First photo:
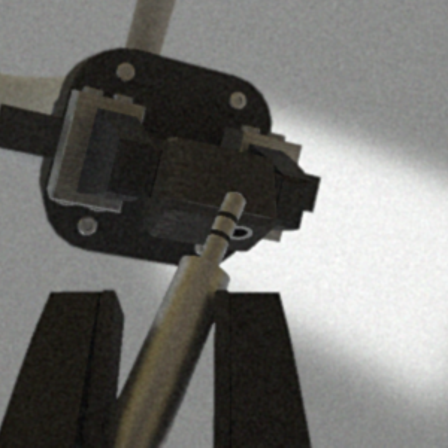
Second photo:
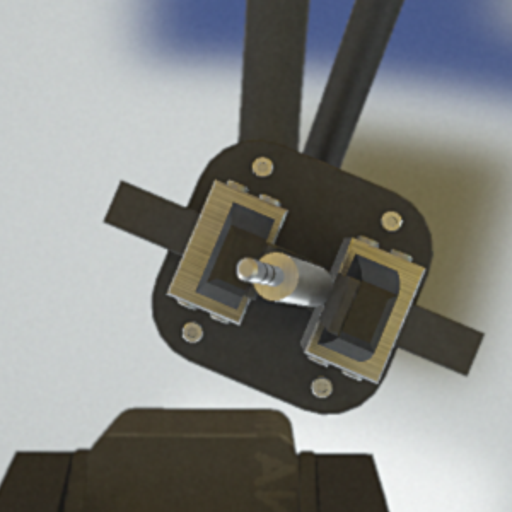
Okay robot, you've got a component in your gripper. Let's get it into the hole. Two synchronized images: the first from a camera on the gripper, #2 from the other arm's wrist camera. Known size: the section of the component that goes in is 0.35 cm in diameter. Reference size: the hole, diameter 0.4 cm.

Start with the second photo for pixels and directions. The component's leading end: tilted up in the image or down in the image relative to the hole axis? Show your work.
Leading end at (246,269)
30 mm back along its center line: (302,283)
If it were straight, that would be at (249,263)
The difference has a component of 19.2 px down in the image
At about 5.19 px/mm, that's 19.2 / 5.19 = 3.7 mm
Its tail end leans asin(3.7 / 30) = 7° that way, so its leading end points up in the image
Answer: Up

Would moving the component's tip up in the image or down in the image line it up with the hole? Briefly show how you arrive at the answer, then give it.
Leading end at (246,269), hole at (165,446)
Gap along the axis ≈ 7.0 mm
Pushed straight in, it lands at (245,270)
Its miss has a component of 176.0 px up in the image
Scale that way ≈ 7.0 px/mm
Offset = 176.0 / 7.0 = 25.1 mm
Answer: Down

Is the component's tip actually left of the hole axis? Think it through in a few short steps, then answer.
Leading end at (246,269), hole at (165,446)
Gap along the axis ≈ 7.0 mm
Pushed straight in, it lands at (245,270)
Its miss has a component of 79.3 px right
Scale that way ≈ 6.96 px/mm
Offset = 79.3 / 6.96 = 11.4 mm
Answer: No
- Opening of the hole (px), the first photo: (238,232)
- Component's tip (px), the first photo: (236,196)
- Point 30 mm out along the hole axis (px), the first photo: (240,387)
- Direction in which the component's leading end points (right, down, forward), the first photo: [0.36, -0.72, 0.60]
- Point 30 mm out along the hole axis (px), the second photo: (187,401)
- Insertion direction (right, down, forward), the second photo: [-0.01, -0.03, -1.00]
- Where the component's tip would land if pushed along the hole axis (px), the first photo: (236,160)
